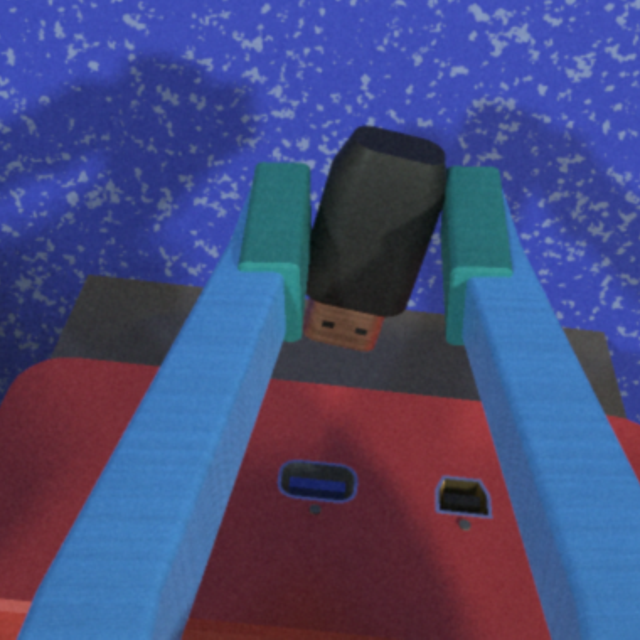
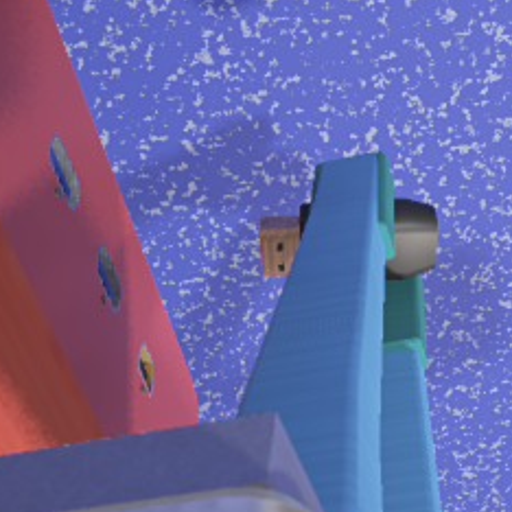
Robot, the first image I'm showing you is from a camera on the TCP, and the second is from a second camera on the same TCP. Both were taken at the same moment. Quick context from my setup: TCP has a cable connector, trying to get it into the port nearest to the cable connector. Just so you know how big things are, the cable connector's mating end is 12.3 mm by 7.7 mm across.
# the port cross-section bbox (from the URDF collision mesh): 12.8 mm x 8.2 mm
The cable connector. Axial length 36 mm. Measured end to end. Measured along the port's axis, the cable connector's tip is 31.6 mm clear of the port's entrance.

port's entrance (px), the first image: (317, 481)
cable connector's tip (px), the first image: (338, 332)
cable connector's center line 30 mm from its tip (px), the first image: (389, 178)
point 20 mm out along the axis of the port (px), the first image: (329, 392)
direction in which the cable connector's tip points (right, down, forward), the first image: [-0.27, 0.85, 0.46]
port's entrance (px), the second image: (109, 277)
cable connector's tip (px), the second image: (261, 247)
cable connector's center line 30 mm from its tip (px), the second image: (405, 238)
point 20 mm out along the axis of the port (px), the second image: (205, 259)
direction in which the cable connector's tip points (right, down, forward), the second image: [-0.99, 0.05, -0.09]
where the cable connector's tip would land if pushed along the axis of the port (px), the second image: (110, 275)
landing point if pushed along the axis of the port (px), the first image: (320, 476)
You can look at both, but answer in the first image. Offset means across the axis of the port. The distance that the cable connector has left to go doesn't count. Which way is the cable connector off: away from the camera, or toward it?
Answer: away
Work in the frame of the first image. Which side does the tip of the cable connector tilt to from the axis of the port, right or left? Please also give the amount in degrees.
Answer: left, 9 degrees
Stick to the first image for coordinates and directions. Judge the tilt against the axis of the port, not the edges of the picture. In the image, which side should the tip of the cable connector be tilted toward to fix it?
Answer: Right
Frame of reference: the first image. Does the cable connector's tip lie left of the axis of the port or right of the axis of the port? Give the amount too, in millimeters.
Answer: right, 0.3 mm
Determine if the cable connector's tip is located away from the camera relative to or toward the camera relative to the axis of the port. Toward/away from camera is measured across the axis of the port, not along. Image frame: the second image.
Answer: away
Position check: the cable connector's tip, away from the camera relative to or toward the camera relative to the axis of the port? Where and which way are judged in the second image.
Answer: away
